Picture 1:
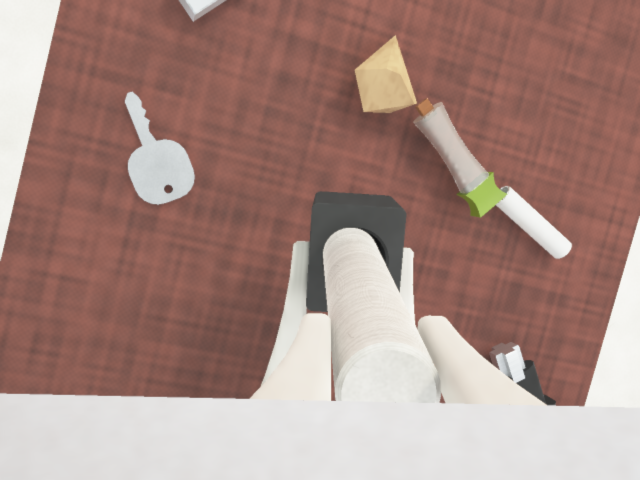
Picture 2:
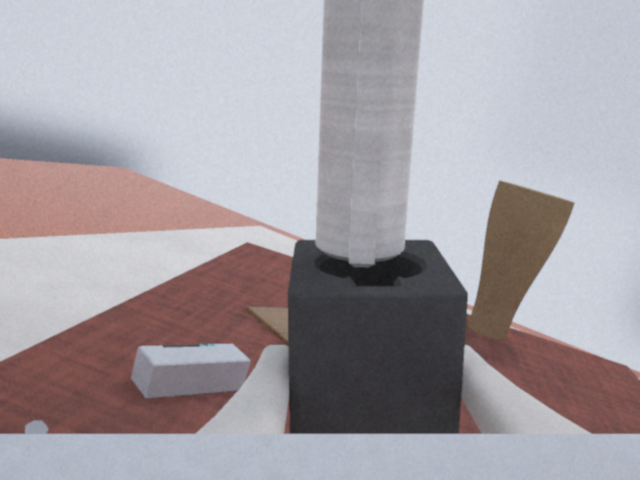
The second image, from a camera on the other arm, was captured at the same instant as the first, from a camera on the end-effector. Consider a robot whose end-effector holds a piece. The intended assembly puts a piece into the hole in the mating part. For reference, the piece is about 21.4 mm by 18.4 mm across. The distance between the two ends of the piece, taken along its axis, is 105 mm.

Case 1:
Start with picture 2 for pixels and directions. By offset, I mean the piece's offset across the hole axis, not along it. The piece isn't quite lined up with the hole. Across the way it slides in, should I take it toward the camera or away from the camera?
toward
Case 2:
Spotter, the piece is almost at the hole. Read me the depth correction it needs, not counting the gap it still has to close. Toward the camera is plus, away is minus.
+2.5 mm
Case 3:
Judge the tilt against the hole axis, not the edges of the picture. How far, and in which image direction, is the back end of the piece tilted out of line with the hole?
2° to the right
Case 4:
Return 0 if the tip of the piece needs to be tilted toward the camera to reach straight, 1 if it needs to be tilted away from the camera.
0
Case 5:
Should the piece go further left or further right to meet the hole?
right
